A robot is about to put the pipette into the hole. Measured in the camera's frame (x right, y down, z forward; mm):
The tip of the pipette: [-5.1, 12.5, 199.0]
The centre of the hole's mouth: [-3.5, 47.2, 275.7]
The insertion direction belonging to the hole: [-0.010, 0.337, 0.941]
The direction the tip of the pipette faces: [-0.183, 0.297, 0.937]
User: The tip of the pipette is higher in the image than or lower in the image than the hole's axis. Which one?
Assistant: higher
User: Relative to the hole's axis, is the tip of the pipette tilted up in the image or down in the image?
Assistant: up
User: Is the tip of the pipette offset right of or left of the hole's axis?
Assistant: left
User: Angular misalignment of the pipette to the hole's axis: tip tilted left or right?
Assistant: left
